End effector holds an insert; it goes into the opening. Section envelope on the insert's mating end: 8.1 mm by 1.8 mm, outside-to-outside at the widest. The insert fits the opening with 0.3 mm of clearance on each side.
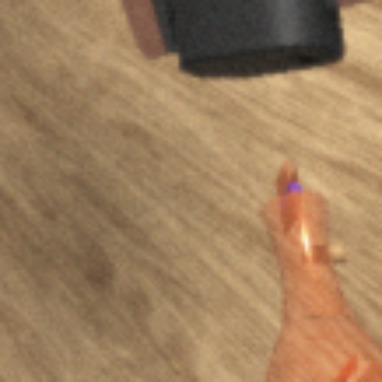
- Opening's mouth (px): (305, 59)
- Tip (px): (285, 171)
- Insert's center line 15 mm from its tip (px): (307, 276)
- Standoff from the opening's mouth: 15.2 mm
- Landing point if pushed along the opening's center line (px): (274, 67)
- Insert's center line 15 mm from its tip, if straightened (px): (298, 282)

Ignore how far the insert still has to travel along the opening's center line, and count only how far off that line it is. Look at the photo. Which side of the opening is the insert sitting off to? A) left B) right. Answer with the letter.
A

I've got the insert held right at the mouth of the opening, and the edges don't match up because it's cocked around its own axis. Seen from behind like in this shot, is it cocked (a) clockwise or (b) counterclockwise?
a

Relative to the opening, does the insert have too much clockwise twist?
Yes.

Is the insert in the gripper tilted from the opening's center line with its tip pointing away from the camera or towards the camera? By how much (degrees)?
16 degrees away

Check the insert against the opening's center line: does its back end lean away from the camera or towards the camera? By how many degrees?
16 degrees towards

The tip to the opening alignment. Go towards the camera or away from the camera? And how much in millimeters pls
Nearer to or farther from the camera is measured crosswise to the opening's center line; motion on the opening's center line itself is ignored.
Hard to tell from this view: probably between 7.0 mm towards and 4.0 mm away. I'd look again from closer, or from another side.

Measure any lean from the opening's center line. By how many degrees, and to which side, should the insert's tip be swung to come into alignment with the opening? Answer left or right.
6 degrees, right
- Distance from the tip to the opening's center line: 6.4 mm
